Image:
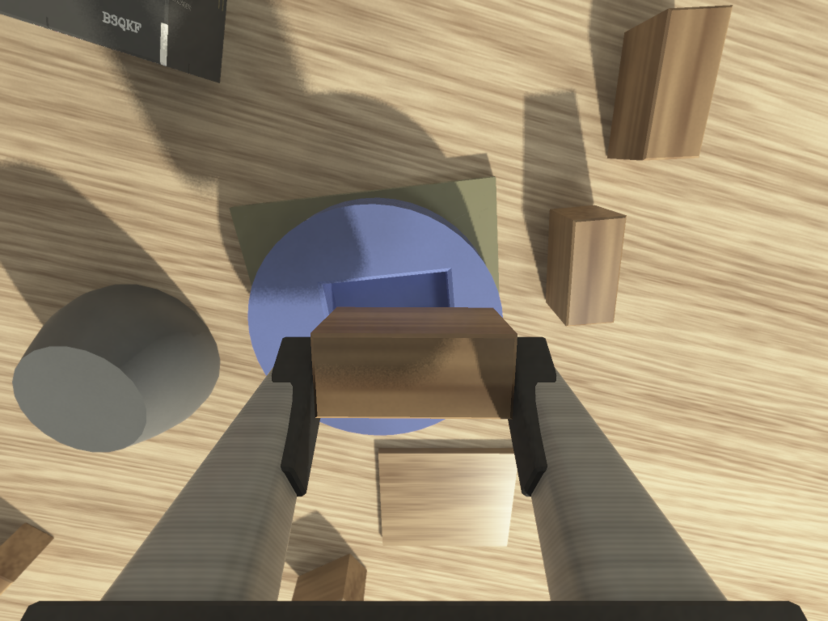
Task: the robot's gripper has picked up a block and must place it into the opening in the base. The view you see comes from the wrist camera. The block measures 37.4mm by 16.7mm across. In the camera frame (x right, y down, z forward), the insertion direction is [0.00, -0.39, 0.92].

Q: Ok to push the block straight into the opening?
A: Not yet. Swing the block's back end 11 deg farther from the camera, pivoting on its leading end. Twist it 6 deg counterclockwise, as seen from its back end. Move the block 8 mm left and 10 mm farther from the camera. Then push it straight in.
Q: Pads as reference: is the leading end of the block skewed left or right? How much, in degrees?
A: Right, 1 deg
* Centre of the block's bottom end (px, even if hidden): (414, 340)
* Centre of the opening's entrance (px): (388, 309)
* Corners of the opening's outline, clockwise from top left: (321, 285), (447, 272), (452, 332), (334, 344)
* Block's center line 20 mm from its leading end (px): (413, 369)
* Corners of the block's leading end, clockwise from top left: (340, 309), (489, 309), (487, 370), (342, 369)
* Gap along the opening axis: 42 mm
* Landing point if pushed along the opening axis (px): (414, 284)
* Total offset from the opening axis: 13 mm
